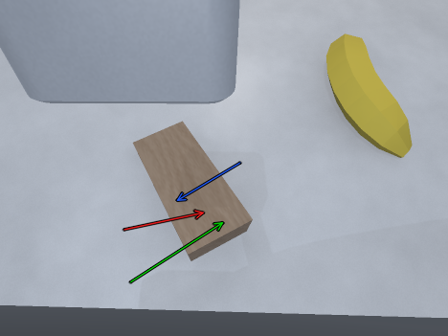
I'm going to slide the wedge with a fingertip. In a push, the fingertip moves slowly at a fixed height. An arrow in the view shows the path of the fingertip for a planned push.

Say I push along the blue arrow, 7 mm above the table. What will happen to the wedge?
It slides, and turns counterclockwise by about 35° (seen from above).
